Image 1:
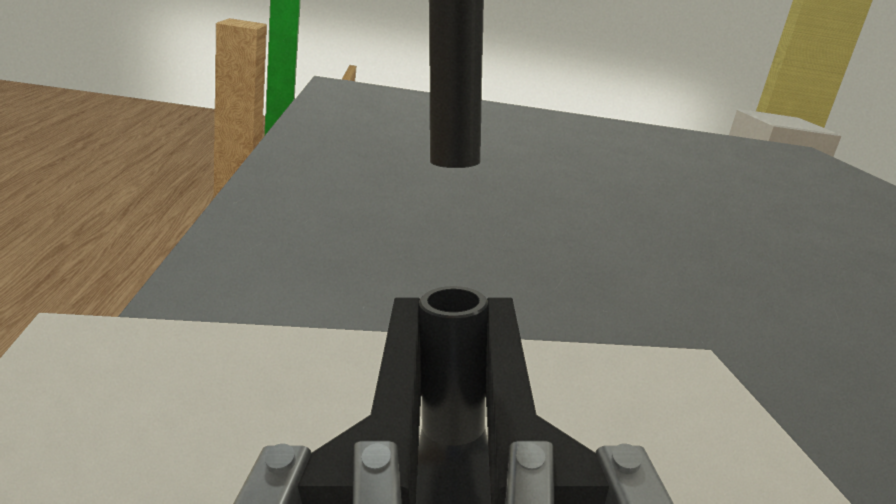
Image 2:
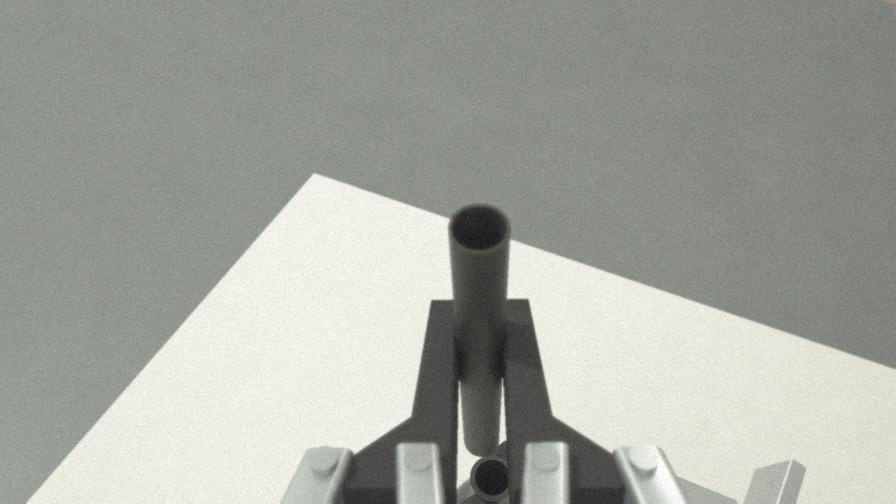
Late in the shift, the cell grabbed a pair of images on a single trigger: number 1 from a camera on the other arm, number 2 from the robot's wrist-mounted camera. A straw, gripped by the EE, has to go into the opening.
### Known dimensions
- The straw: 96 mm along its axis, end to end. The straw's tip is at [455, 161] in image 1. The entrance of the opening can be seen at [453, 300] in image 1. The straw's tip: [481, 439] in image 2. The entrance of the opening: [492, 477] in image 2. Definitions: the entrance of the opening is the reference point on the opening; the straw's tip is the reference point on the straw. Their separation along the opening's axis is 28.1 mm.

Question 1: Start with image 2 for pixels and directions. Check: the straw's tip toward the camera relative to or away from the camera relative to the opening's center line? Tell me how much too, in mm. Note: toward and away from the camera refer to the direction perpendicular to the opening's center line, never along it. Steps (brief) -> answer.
Image 2: tip at [481, 439], opening at [492, 477]
Image 1: tip at [455, 161], opening at [453, 300]
Let g be the gap along the axis, d the offset away from image 2's camera, and s the offset to the right in image 2
s ≈ -3.3 mm
In image 2 it looks 9.7 mm out along the axis: 0.27 g + 0.96 d + 0.03 s = 9.7
In image 1 it looks 26.8 mm out along the axis: 0.89 g + 0.22 d - 0.39 s = 26.8
Solving: g = 28.1 mm, d = 2.3 mm
Answer: away, 2.3 mm
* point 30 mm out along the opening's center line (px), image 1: [453, 156]
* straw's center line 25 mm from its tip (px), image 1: [456, 25]
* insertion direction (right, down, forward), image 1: [0.00, 0.93, 0.38]
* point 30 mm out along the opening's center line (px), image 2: [493, 445]
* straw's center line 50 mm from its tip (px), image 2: [480, 359]
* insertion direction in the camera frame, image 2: [0.04, 0.57, 0.82]
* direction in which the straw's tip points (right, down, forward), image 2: [0.04, 0.58, 0.82]
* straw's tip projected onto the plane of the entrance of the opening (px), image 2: [482, 469]
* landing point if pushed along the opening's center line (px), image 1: [455, 291]
